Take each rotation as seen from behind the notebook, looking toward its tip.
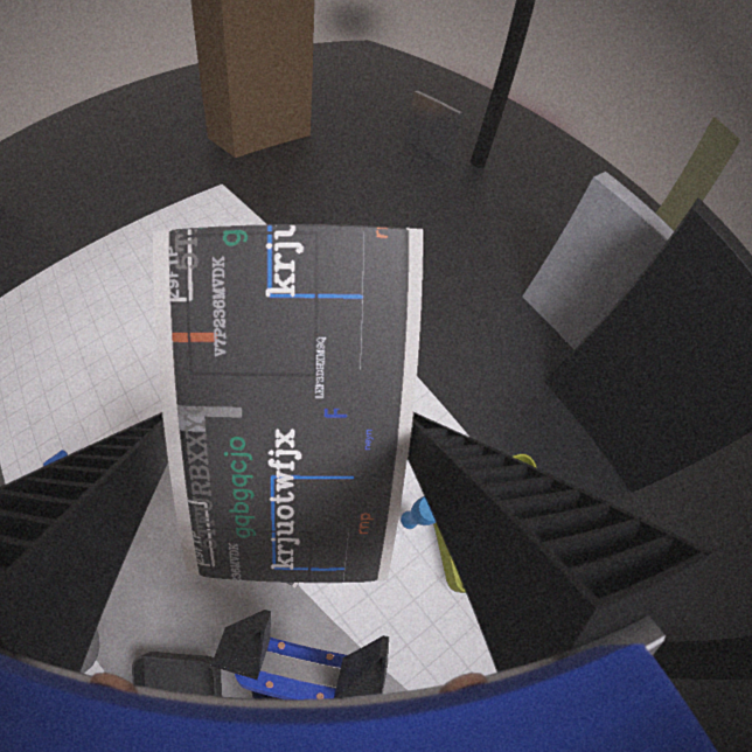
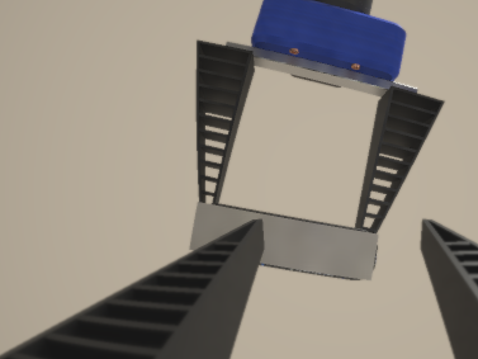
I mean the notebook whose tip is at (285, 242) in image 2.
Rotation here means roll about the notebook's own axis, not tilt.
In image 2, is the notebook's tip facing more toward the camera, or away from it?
Toward
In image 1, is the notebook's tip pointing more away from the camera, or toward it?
Away
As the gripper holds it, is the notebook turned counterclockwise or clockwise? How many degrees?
2° clockwise
